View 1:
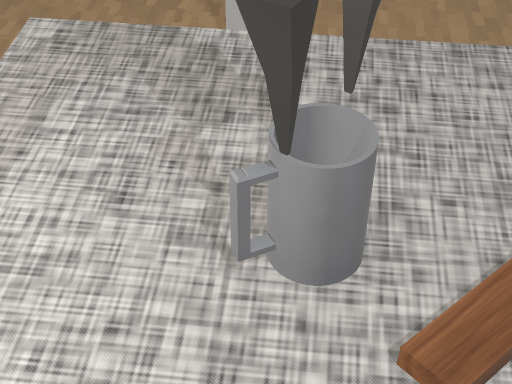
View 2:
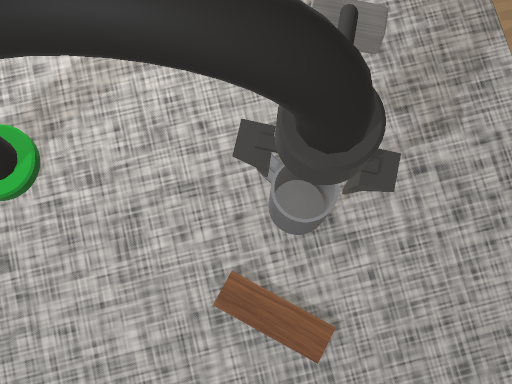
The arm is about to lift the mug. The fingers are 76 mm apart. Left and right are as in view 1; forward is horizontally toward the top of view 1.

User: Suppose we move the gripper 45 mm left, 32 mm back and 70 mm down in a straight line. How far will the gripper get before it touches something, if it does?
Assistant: About 12 mm
